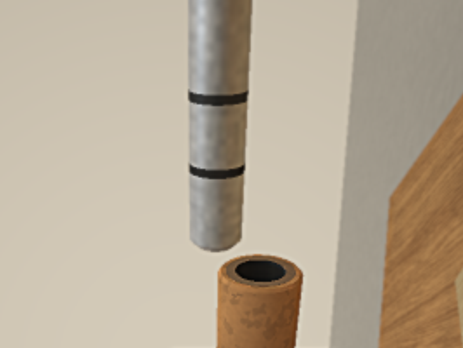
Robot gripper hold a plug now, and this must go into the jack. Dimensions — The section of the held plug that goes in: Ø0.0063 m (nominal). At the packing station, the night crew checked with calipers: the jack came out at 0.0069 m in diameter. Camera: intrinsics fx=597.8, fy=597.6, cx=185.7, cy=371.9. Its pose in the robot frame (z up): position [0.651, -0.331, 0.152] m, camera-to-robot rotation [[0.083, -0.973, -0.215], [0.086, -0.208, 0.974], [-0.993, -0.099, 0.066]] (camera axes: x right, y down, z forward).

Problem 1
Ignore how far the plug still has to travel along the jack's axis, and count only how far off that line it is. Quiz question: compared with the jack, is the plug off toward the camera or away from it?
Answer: Toward it
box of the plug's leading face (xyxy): [197, 237, 233, 252]

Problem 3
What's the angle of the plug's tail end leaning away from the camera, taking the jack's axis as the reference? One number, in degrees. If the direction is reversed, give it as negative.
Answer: 0

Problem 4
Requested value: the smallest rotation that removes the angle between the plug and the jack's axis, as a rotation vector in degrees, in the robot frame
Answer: [0, 0, 0]
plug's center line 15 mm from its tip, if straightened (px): x=217, y=114
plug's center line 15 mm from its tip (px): x=217, y=114
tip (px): x=215, y=244

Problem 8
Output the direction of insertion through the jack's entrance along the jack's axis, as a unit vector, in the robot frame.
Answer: [-0.92, 0.39, -0.05]

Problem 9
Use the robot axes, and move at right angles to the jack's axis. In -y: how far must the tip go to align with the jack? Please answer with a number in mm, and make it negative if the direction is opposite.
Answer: -5.2
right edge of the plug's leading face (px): x=233, y=245

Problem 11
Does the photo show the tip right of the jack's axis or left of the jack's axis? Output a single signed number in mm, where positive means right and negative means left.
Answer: -5.9
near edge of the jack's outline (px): x=260, y=282
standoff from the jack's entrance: 6.0 mm
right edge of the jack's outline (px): x=286, y=271
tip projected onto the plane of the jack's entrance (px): x=214, y=288
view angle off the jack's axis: 64°
